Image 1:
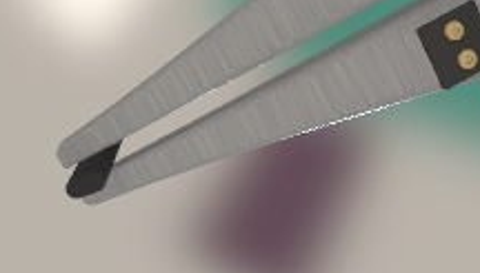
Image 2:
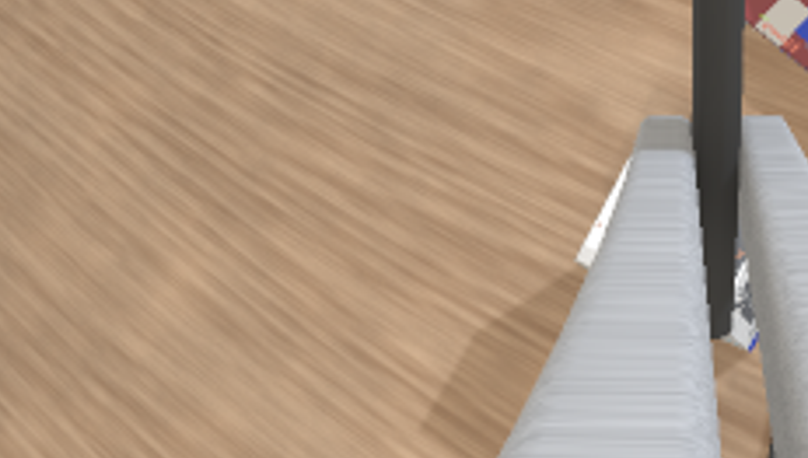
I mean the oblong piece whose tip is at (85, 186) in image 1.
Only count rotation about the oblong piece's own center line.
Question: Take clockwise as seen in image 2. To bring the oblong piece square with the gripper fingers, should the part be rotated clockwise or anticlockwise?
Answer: clockwise

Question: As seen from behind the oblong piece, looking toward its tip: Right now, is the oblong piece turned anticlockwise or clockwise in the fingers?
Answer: anticlockwise
